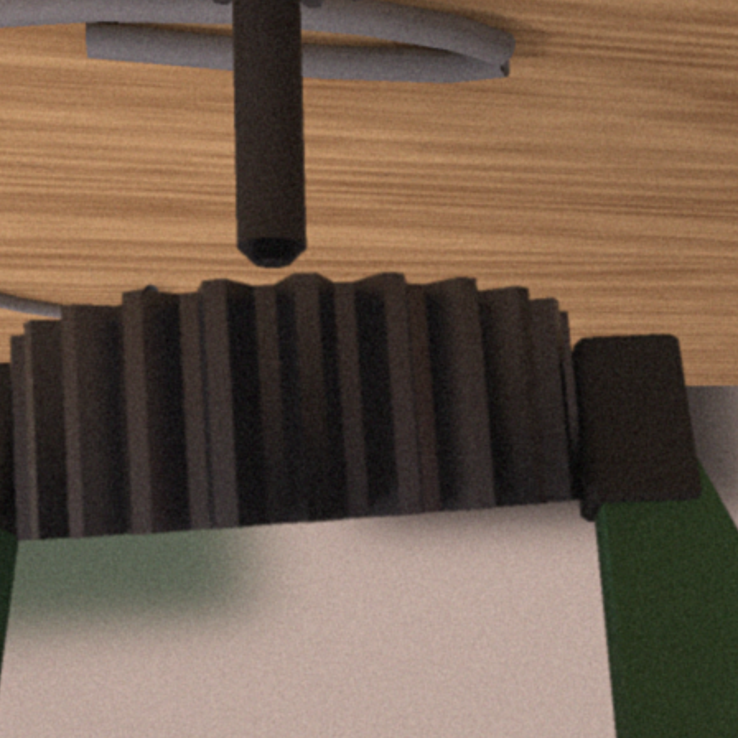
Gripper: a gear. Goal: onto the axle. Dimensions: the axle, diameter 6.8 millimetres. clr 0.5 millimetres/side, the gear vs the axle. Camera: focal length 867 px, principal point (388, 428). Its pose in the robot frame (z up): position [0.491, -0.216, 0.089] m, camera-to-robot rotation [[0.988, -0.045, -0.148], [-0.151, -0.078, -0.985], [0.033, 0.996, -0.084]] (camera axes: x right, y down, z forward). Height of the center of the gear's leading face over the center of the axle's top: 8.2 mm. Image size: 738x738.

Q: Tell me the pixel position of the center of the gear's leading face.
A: (298, 344)
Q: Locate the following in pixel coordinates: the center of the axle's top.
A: (272, 263)
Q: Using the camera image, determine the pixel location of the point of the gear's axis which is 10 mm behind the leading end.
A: (305, 450)
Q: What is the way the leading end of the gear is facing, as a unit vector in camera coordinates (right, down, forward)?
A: [-0.07, -0.99, 0.08]
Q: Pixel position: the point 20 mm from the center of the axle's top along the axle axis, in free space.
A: (276, 470)
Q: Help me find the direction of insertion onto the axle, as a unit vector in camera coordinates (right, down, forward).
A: [-0.03, -1.00, 0.08]
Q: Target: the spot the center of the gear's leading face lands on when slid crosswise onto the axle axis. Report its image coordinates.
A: (274, 347)
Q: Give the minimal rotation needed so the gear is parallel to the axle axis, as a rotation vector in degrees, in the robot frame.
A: [0, -2, 0]
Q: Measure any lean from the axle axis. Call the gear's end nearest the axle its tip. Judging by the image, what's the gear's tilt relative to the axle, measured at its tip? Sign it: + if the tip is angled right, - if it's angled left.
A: -2°
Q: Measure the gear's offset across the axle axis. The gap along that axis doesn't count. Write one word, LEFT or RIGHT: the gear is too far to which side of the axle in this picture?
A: RIGHT
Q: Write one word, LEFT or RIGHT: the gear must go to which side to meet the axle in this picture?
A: LEFT
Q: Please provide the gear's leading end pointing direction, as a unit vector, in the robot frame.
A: [-0.04, 0.01, -1.00]
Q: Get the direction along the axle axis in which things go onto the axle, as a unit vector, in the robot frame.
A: [0.00, 0.00, -1.00]
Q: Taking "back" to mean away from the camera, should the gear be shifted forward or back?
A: back
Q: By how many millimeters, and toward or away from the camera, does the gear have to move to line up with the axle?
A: 1.9 mm away from the camera.
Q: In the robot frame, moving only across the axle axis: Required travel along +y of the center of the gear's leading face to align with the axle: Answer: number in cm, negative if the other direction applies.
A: -0.12
